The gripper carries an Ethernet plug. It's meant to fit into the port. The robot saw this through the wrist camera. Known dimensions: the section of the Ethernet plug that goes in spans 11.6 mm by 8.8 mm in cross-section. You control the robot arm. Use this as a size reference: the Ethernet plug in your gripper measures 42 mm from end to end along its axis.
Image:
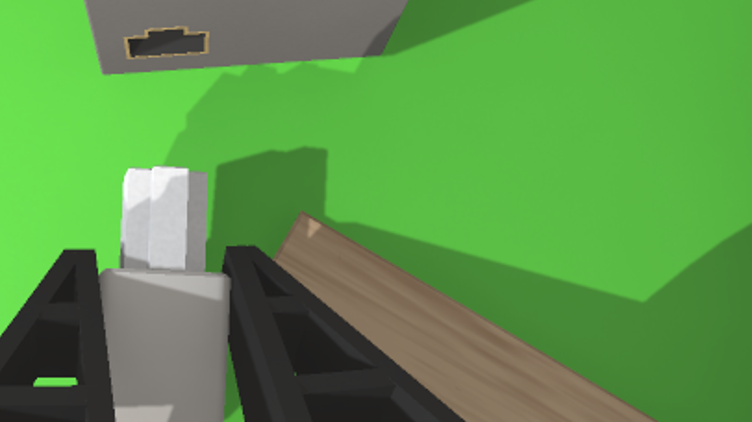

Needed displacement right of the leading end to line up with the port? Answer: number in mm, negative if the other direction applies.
1.6
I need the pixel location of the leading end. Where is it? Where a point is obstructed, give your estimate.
(165, 174)
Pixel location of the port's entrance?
(167, 45)
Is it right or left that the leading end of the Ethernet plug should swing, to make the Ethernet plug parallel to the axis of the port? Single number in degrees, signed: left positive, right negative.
5.0
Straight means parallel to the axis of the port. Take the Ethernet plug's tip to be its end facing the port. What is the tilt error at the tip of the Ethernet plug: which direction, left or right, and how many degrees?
Right, 5.0°
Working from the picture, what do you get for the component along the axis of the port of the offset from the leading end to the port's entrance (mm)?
21.6 mm
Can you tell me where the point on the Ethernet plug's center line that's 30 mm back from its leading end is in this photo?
(155, 378)
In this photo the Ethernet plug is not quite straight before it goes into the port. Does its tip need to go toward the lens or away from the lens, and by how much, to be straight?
Away from the lens, 3.2°
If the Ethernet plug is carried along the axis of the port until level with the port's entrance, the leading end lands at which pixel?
(156, 42)
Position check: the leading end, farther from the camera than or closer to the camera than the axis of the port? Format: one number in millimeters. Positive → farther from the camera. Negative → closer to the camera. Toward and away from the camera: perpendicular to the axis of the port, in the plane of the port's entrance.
-1.5
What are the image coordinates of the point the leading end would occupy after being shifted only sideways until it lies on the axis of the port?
(176, 176)
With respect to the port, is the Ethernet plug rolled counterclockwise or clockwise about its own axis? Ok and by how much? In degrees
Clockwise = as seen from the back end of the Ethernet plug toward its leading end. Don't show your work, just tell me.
clockwise, 10.2 deg
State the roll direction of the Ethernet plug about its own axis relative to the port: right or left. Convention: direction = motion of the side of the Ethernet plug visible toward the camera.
right
